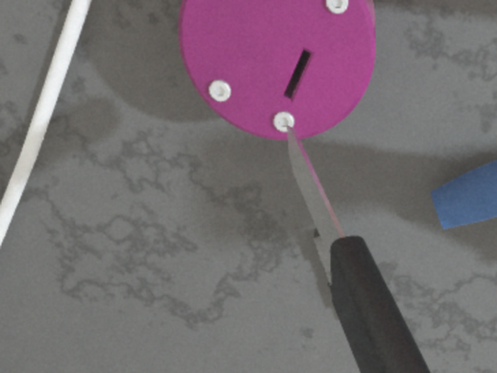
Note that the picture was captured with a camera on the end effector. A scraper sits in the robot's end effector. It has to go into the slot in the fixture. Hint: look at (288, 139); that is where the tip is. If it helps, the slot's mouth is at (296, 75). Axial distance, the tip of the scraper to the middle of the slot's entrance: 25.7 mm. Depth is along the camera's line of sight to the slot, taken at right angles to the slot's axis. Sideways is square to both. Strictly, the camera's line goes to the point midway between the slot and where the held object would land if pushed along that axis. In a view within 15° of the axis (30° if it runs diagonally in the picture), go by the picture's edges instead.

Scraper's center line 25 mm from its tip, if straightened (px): (280, 169)
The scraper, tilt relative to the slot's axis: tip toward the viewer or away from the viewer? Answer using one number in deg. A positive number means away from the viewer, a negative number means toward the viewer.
-3
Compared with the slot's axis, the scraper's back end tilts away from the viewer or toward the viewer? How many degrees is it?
3 deg away
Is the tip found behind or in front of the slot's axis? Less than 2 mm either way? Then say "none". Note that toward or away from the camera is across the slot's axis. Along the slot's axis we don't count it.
Behind
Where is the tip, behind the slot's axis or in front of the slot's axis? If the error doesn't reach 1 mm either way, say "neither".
Behind
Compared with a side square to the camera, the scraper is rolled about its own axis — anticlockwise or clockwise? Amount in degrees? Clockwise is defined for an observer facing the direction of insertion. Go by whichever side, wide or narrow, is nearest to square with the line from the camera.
18 deg clockwise
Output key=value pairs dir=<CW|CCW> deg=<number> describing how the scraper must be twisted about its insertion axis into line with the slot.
dir=CW deg=27
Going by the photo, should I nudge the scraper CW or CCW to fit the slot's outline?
Nudge it 27° CW.
